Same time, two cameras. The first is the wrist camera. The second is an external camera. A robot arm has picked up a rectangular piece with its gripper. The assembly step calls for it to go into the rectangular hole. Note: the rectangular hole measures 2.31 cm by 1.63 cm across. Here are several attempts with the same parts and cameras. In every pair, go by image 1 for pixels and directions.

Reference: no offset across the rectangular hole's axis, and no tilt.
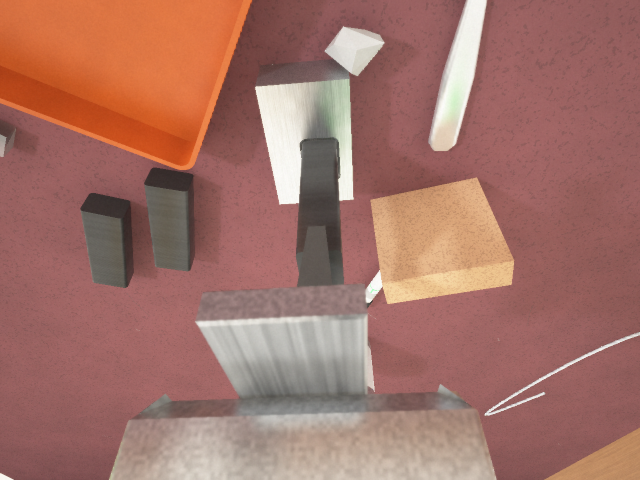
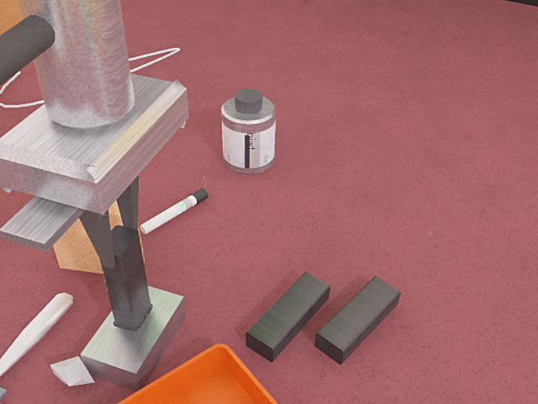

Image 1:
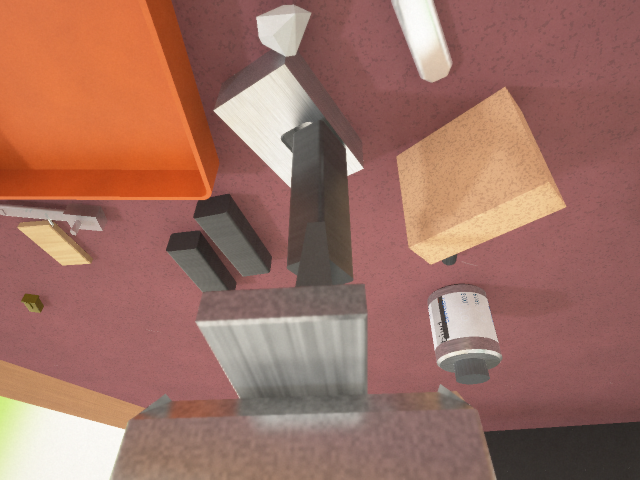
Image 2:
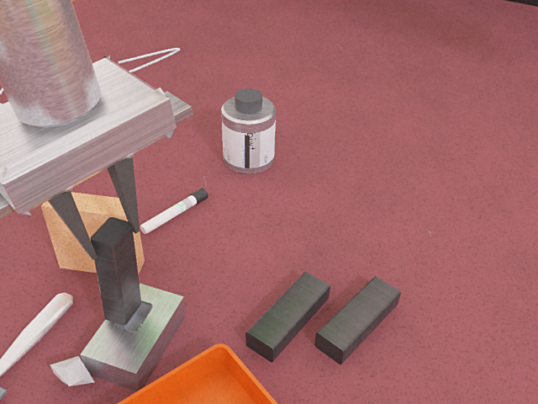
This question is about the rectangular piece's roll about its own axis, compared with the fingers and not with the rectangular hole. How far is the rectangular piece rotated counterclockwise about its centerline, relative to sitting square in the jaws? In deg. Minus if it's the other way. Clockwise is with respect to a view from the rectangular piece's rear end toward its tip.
29
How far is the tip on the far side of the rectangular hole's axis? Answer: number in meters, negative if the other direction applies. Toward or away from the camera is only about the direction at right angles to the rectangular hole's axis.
-0.0045
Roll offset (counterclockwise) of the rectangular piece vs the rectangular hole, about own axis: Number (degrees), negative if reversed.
0
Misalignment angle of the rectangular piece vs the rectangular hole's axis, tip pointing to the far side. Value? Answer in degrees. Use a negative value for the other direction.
-3
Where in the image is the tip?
[320, 142]
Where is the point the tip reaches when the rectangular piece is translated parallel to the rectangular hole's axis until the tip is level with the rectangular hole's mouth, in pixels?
[320, 139]

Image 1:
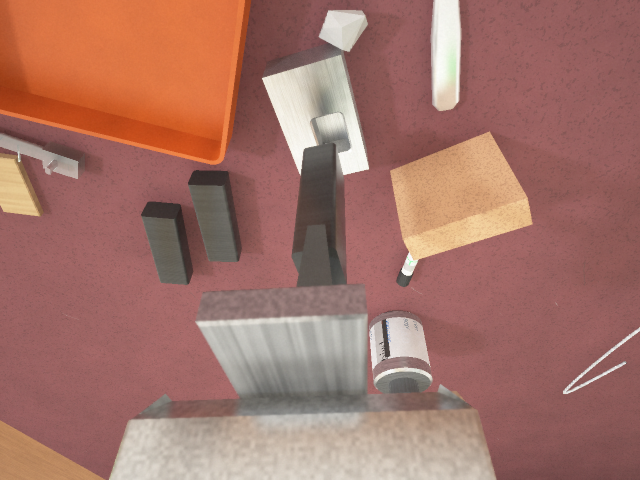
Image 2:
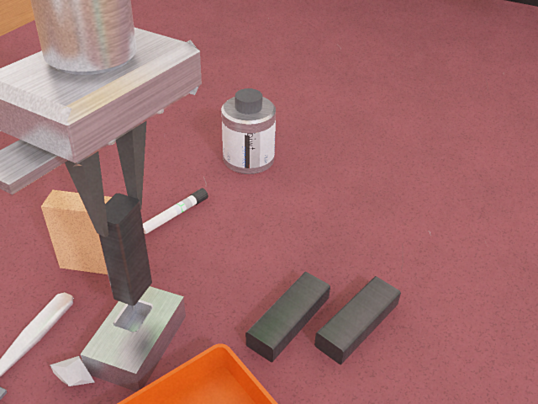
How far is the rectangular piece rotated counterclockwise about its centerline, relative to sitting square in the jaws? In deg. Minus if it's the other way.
9
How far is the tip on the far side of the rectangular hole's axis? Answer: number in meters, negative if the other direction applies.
0.0009
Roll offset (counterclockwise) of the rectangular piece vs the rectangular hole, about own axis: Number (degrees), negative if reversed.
-3
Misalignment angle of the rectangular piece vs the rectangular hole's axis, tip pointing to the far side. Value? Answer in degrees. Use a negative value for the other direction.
0
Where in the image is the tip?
[324, 165]
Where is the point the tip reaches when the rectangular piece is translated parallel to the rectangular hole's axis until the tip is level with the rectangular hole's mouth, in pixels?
[324, 137]
